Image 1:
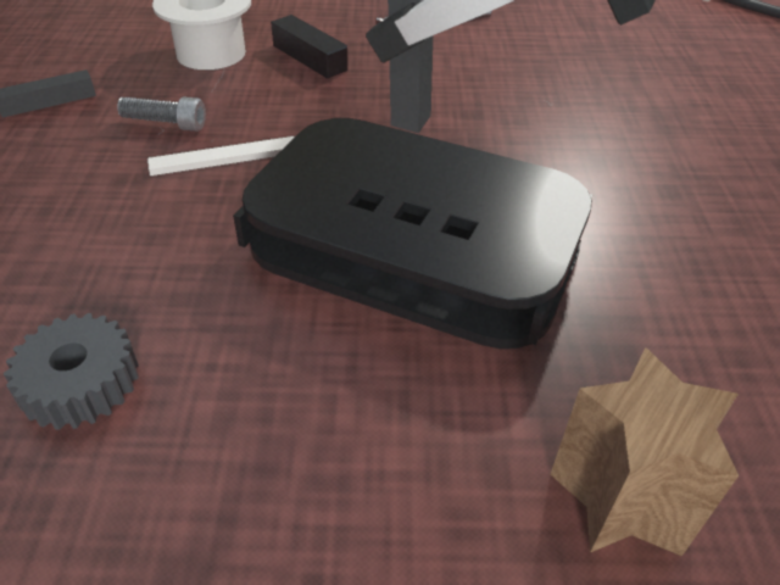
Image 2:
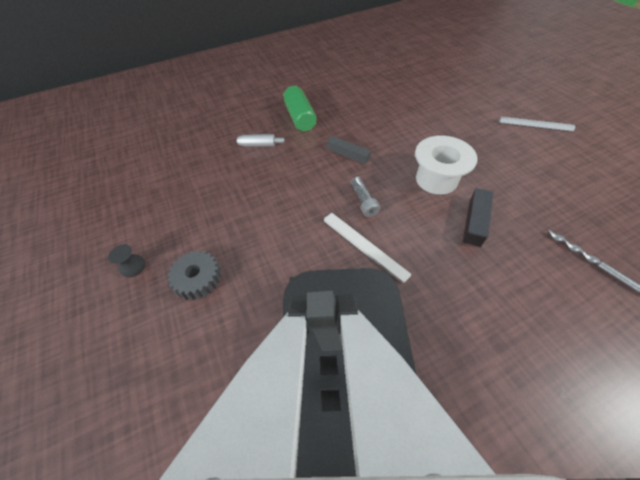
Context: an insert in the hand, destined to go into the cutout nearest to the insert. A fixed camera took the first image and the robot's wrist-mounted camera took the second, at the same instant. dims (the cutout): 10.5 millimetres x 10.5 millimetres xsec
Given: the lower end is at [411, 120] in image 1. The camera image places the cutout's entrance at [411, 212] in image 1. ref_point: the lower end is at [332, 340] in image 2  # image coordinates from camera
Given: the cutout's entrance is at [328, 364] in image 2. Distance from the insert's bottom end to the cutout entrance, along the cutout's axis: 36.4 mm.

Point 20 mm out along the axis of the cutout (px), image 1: [414, 167]
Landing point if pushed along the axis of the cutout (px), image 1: [407, 207]
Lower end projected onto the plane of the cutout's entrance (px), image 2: [332, 359]

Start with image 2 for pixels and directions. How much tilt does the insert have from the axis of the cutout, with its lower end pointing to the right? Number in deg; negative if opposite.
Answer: 6

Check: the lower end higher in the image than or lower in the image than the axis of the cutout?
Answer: Higher

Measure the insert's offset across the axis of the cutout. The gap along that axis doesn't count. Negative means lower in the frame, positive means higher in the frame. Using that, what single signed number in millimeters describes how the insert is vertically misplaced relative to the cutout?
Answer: +2.8 mm
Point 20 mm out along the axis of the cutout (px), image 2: [328, 355]
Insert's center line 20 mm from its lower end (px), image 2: [327, 326]
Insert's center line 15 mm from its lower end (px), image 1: [411, 81]
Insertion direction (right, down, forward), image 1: [-0.01, 0.71, 0.70]
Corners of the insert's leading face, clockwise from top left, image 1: [403, 108], [430, 116], [418, 133], [390, 125]

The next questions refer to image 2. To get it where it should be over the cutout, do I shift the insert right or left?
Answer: left

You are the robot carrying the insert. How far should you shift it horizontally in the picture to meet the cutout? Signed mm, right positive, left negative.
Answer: -2.0 mm
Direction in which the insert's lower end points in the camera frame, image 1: [0.03, 0.64, 0.77]

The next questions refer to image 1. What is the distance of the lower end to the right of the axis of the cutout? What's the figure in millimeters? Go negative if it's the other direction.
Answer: -1.8

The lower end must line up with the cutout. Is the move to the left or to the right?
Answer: Right
